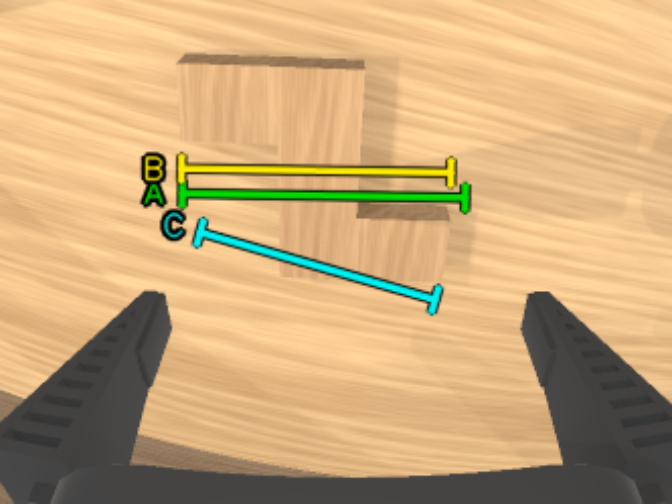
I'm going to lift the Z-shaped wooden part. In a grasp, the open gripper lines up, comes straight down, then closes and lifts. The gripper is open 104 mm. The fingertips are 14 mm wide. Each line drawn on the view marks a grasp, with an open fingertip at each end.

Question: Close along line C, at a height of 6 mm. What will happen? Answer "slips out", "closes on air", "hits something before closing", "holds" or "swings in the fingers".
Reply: slips out
